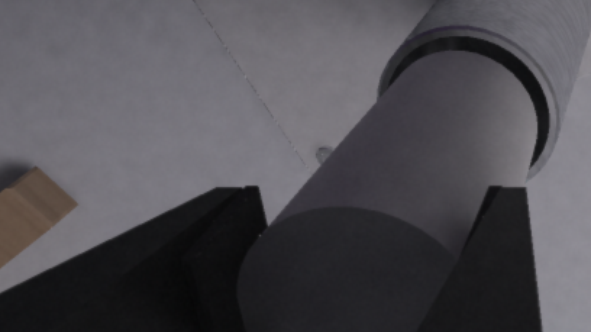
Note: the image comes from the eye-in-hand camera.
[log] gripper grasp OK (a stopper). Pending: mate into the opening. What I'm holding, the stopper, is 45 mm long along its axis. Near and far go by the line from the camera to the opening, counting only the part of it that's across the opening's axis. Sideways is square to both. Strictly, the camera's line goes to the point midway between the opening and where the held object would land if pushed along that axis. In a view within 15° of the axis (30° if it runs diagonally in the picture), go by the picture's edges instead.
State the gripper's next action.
It's lined up and straight, so slide it straight in.
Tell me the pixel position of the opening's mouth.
(468, 115)
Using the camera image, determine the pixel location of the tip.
(462, 122)
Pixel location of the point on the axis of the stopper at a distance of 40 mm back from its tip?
(376, 285)
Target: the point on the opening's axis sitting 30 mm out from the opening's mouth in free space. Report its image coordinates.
(410, 224)
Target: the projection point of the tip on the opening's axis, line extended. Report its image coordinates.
(464, 122)
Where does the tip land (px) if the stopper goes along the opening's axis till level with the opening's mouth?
(466, 115)
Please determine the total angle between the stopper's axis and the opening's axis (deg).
0°
